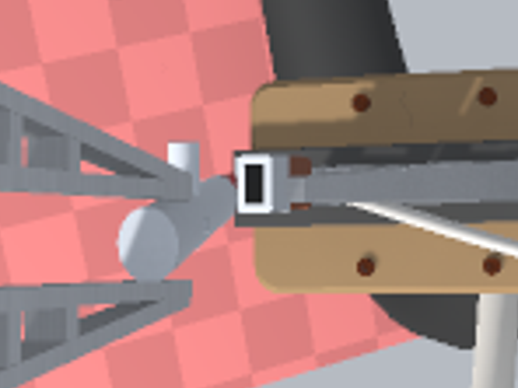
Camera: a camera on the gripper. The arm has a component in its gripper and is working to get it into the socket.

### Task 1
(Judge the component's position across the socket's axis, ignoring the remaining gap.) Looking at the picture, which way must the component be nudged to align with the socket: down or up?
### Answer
Up

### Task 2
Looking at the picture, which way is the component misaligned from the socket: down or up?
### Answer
Down

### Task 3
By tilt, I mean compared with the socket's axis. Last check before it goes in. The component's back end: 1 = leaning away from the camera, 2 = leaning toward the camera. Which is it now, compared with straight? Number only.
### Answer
2

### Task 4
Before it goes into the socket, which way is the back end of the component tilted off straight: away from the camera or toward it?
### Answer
The back end is tilted 11° toward the camera.

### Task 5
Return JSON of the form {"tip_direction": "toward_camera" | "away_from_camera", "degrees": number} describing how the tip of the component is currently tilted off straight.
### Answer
{"tip_direction": "away_from_camera", "degrees": 11}

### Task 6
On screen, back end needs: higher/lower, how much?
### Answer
Higher, 6°

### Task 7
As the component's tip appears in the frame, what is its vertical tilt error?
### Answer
Tip tilted up

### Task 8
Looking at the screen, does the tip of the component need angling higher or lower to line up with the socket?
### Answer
Lower
